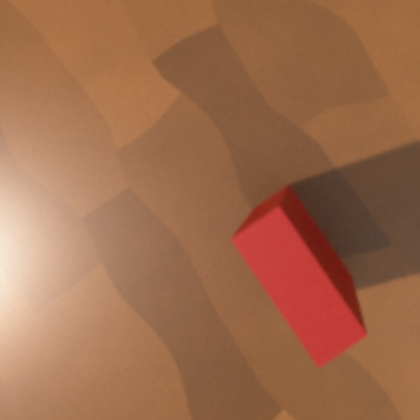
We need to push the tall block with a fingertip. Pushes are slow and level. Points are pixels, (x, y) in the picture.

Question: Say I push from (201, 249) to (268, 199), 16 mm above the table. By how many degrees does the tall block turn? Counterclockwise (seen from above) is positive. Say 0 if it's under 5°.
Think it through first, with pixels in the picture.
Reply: In the picture, it goes mostly right.
The center of mass is at (301, 261). Projected to the push's height, it's at (302, 249).
The push's line passes above the center of mass.
Pushing right, above the center of mass, turns it clockwise.
Answer: -27
